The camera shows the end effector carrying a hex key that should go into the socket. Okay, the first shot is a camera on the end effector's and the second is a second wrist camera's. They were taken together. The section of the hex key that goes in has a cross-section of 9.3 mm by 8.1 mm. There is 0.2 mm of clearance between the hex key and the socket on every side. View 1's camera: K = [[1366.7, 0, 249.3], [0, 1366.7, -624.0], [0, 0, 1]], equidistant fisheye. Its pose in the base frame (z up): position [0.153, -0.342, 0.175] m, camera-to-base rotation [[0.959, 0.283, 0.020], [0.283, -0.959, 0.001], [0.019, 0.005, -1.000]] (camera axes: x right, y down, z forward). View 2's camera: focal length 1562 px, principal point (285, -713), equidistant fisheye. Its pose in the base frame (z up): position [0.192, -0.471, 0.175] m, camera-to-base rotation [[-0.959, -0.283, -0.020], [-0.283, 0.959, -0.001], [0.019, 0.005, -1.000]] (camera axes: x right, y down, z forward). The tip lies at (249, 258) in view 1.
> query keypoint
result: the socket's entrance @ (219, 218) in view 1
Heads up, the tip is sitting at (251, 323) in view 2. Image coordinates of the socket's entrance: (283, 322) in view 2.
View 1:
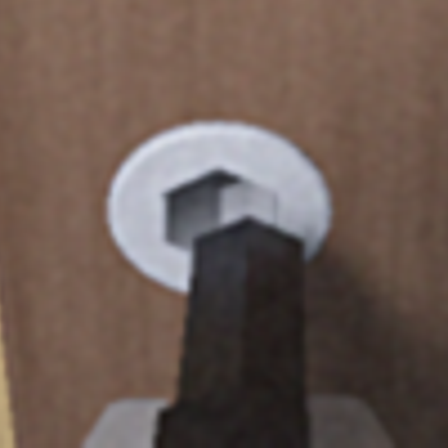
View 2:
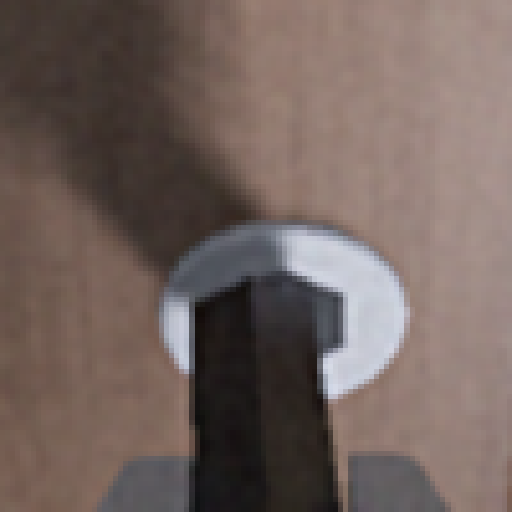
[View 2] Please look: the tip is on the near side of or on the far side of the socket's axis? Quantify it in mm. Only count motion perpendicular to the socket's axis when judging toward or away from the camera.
Near side, 2.0 mm
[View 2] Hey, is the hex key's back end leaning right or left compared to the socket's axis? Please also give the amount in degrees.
Right, 3 degrees
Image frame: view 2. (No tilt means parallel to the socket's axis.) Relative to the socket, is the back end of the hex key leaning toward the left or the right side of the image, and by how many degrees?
Toward the right side, 3 degrees
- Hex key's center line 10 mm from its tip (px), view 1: (245, 340)
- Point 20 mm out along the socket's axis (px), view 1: (220, 387)
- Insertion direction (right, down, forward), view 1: [-0.02, 0.00, 1.00]
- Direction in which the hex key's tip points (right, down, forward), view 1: [0.02, 0.00, 1.00]
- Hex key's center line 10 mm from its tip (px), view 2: (258, 418)
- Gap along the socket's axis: 2.7 mm
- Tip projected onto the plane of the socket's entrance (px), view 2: (251, 300)
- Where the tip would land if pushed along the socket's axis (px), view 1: (248, 238)
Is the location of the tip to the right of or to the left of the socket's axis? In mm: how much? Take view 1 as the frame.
Right, 2.1 mm
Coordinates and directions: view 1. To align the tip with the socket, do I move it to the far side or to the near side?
Near side
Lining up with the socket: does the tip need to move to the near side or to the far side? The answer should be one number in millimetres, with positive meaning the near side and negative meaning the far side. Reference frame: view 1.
2.0
